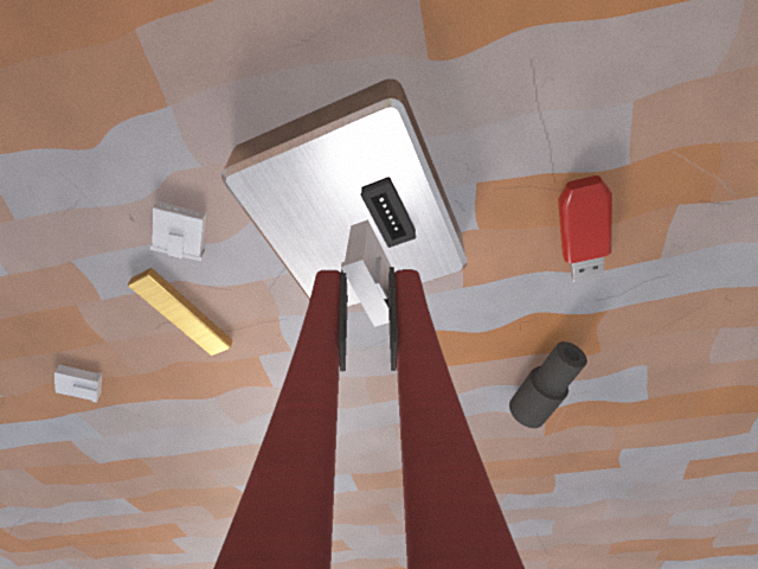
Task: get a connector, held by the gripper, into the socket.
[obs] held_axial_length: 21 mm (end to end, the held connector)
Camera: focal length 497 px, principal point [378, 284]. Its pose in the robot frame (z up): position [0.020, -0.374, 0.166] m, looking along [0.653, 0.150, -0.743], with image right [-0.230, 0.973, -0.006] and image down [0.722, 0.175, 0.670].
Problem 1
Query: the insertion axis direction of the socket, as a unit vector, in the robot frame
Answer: [0.00, 0.00, -1.00]

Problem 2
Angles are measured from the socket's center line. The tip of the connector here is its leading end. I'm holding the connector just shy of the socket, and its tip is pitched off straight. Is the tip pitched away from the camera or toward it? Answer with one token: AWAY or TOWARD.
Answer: AWAY

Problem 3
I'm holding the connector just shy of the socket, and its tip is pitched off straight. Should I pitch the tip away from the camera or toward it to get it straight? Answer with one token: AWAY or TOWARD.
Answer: TOWARD

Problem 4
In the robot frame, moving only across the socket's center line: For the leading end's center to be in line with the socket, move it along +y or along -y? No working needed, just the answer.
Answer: +y

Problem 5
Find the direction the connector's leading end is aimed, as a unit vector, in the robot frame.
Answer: [0.08, 0.06, -0.99]

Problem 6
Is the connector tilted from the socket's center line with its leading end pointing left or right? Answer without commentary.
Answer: Right

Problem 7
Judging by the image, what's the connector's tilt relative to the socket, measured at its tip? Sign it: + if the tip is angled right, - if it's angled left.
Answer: 2°

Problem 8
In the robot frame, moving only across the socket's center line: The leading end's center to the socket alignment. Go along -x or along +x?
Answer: +x

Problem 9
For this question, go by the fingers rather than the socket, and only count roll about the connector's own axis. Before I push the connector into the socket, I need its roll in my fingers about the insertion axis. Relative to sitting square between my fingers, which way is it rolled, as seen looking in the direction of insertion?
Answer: Counterclockwise

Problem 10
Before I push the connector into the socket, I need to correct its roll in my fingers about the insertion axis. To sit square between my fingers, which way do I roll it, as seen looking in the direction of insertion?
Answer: Clockwise

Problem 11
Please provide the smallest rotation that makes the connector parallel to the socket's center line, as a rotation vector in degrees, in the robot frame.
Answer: [-3, 5, 0]

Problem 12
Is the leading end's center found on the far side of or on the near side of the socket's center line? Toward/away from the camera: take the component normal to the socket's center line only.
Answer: Near side

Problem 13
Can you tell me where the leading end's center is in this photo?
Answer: [373, 248]

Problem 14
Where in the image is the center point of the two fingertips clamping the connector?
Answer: [367, 282]

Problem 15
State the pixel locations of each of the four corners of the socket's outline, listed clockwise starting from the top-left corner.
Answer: [370, 197], [385, 192], [407, 235], [392, 240]

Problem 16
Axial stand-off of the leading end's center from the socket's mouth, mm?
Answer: 29.6 mm

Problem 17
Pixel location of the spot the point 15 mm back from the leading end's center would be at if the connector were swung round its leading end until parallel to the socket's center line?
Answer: [372, 285]

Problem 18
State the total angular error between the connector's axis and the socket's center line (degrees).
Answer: 6°
